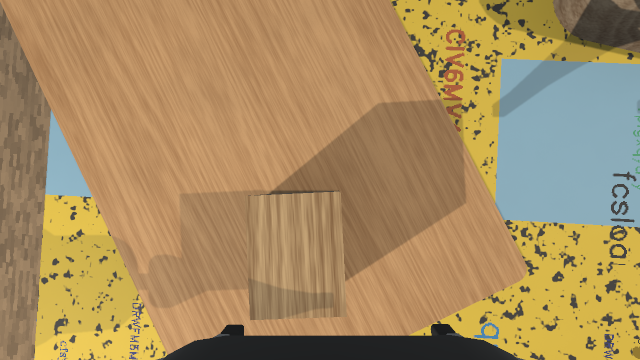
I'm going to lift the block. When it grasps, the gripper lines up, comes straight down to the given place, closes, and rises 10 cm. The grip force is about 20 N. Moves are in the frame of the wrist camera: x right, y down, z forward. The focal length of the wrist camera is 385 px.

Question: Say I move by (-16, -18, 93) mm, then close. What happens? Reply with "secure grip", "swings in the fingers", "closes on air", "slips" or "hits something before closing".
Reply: secure grip
